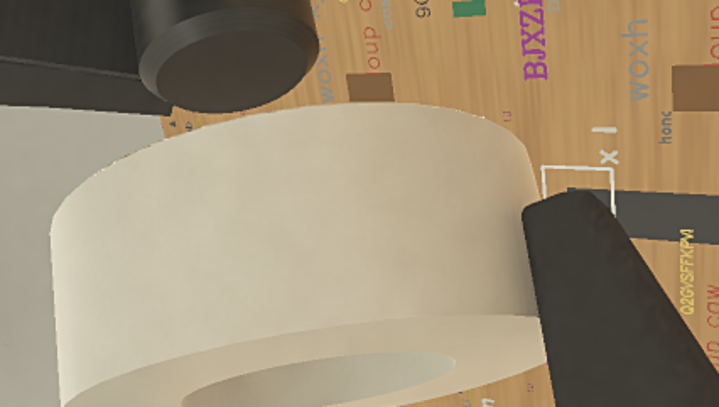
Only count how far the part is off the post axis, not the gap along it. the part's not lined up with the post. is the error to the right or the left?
to the right
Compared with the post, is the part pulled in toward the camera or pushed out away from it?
Pushed out
